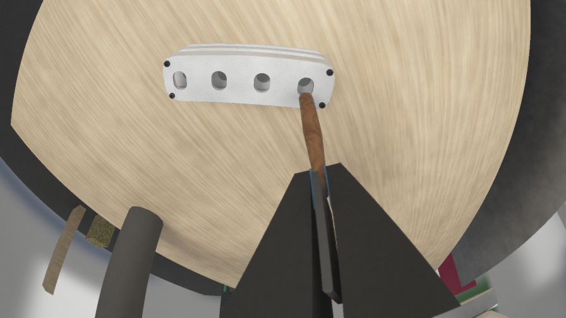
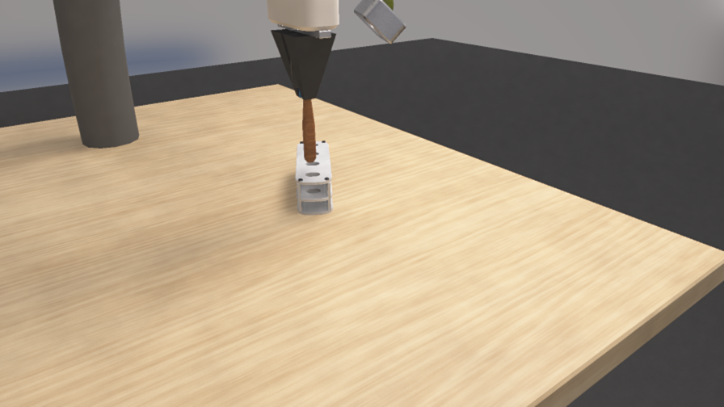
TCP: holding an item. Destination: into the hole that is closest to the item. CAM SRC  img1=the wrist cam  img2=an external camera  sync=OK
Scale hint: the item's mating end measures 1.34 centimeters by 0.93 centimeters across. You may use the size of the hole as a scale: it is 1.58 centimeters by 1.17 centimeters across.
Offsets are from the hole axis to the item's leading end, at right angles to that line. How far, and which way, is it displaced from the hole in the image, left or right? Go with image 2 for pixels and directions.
2 mm left
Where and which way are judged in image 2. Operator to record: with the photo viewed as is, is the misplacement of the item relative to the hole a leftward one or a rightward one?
Leftward
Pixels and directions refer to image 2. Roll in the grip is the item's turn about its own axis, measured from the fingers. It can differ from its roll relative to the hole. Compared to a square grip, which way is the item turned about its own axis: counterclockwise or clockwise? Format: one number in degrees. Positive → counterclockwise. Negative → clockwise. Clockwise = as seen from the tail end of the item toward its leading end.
0.0
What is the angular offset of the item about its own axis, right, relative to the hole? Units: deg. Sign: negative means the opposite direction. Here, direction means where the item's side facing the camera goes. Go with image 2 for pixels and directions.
25.2
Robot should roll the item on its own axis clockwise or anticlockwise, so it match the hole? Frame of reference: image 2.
clockwise
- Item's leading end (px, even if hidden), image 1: [306, 98]
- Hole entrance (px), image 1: [305, 87]
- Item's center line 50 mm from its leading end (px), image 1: [315, 146]
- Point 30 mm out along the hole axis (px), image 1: [309, 107]
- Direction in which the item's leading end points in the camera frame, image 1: [0.00, -0.69, 0.72]
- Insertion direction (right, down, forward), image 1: [0.00, -0.69, 0.72]
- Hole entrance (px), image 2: [312, 174]
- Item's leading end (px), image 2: [310, 161]
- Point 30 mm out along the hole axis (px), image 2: [311, 147]
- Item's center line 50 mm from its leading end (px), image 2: [308, 115]
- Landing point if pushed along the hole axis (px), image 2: [311, 174]
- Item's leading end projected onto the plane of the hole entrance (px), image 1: [304, 89]
